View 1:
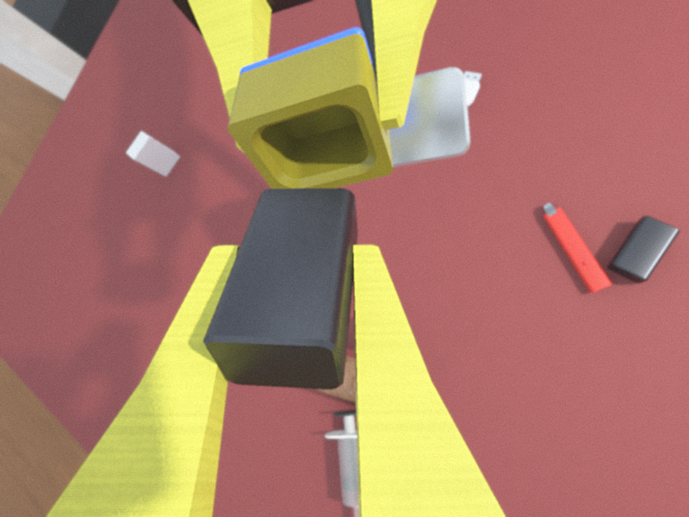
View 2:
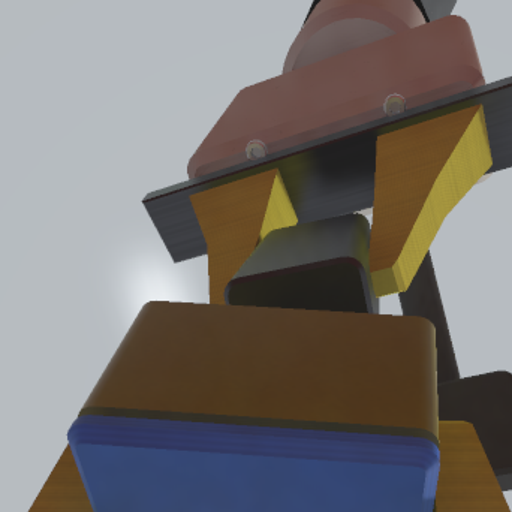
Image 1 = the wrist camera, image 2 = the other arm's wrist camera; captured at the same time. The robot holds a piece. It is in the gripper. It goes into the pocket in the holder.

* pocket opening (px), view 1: (315, 151)
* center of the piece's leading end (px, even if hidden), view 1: (310, 214)
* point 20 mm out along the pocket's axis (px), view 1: (313, 212)
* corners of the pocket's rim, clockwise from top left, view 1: (252, 135), (350, 106), (373, 165), (288, 186)
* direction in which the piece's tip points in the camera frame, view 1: [0.09, -0.73, 0.68]
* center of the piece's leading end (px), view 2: (301, 321)
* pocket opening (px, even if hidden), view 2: (291, 407)
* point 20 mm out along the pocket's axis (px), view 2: (309, 326)
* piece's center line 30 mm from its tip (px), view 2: (318, 273)
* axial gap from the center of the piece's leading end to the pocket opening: 19.6 mm
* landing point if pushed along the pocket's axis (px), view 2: (282, 400)
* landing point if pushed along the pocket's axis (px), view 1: (313, 155)
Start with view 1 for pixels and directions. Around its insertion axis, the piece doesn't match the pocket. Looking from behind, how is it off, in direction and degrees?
Clockwise by 14°
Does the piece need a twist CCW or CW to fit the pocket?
It needs a 14° twist CCW.
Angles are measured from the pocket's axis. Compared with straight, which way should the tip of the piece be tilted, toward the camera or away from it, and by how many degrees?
Toward the camera, 12°
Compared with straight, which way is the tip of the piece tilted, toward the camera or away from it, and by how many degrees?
Away from the camera, 12°
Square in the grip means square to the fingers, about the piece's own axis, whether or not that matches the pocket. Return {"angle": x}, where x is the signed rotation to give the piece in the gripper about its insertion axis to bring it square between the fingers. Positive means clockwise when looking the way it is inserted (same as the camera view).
{"angle": 5}
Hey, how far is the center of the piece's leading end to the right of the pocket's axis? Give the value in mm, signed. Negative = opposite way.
-0.6
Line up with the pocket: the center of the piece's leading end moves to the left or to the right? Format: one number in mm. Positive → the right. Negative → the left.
0.6
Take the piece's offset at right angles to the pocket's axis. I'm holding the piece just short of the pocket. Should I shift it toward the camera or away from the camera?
I should shift it toward the camera.
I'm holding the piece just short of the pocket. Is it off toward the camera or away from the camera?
It's off away from the camera.
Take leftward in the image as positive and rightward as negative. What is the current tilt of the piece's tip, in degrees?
-7°
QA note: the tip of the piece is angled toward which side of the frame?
Right
